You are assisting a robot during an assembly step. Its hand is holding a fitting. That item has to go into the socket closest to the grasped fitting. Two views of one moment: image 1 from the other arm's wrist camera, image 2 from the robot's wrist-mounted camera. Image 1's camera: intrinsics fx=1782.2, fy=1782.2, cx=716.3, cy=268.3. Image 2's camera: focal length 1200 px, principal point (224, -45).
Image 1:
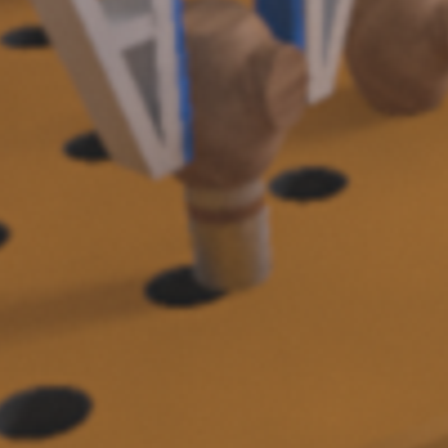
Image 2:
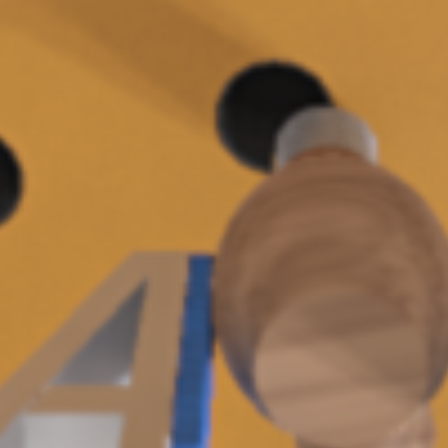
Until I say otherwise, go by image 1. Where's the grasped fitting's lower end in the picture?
(234, 273)
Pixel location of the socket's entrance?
(189, 285)
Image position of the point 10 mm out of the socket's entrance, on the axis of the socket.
(179, 217)
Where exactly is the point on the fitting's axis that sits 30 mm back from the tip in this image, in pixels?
(208, 63)
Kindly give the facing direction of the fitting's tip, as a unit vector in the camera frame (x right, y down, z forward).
[-0.04, 0.85, 0.52]
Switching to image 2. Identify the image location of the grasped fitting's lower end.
(326, 153)
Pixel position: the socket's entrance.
(275, 117)
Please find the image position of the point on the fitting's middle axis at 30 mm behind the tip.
(337, 319)
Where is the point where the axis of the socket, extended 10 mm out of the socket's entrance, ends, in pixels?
(275, 157)
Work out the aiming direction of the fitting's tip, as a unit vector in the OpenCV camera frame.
[0.06, -0.23, 0.97]
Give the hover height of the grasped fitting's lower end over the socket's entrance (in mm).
0.6 mm
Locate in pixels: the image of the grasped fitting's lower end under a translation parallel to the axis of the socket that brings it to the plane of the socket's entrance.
(325, 151)
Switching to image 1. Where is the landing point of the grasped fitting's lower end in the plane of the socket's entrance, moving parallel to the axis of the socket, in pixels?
(234, 277)
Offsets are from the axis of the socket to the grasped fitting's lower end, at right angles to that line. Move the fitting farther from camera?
No
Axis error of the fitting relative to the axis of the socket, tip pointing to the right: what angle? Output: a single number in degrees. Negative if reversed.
0
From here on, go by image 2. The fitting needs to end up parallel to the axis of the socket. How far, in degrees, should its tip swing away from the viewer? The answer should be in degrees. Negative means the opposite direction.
1
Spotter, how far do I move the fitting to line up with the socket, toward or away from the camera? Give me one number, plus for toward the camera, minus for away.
+3.6 mm
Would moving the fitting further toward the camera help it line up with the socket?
Yes
